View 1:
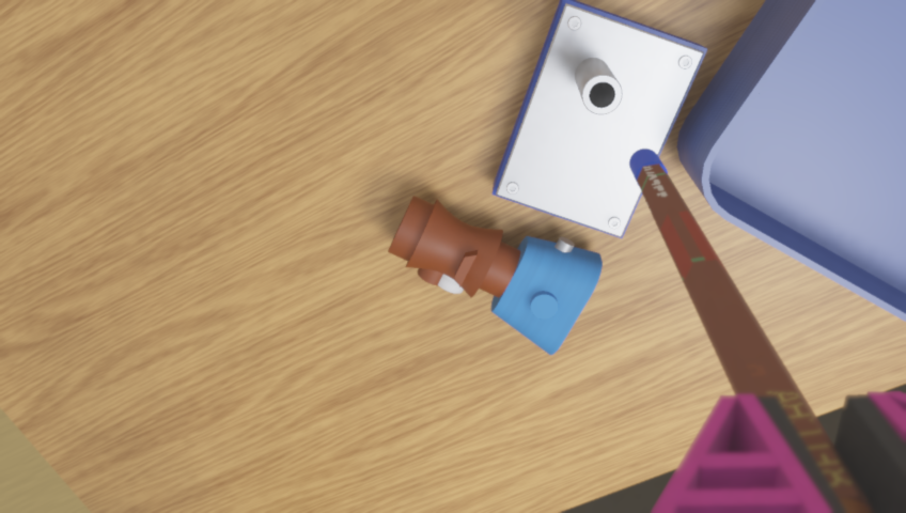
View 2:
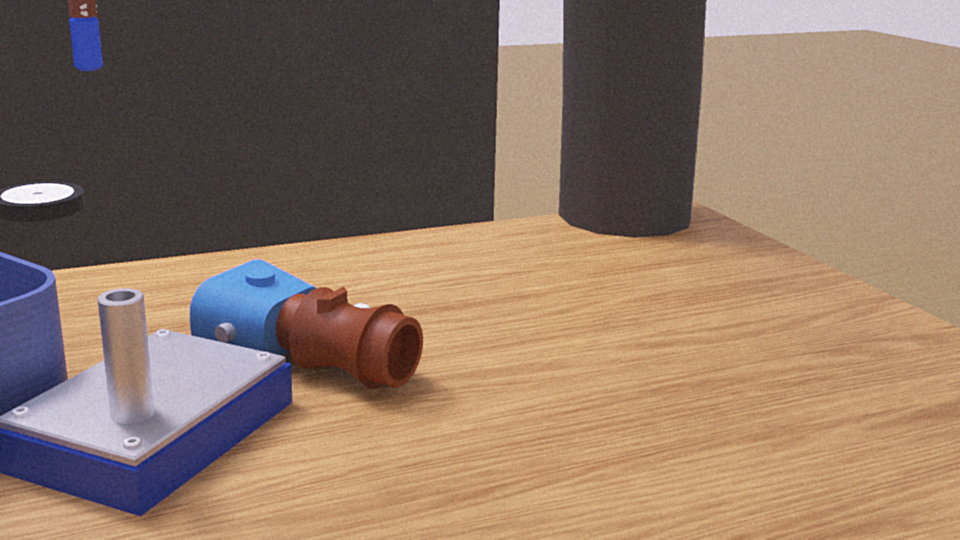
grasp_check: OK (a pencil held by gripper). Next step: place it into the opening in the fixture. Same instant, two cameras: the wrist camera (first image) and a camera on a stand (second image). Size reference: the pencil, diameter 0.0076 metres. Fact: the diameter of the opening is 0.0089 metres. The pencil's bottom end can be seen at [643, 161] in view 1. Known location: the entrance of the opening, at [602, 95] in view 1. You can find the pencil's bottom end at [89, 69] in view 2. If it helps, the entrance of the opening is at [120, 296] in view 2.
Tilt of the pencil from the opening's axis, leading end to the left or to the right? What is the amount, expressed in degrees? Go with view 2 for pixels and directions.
0.0°
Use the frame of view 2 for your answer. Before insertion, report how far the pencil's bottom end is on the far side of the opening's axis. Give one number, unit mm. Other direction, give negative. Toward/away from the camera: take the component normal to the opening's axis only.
5.7
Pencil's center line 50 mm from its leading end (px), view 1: [680, 229]
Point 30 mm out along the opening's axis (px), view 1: [611, 113]
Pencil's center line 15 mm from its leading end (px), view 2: [83, 15]
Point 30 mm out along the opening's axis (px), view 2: [110, 202]
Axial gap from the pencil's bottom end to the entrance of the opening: 68.5 mm
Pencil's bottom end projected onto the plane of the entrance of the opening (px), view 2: [112, 290]
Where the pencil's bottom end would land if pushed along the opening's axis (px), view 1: [614, 107]
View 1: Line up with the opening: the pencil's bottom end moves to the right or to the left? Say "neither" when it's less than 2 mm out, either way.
Left
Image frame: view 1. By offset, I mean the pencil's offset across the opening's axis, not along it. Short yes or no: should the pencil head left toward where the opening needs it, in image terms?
Yes
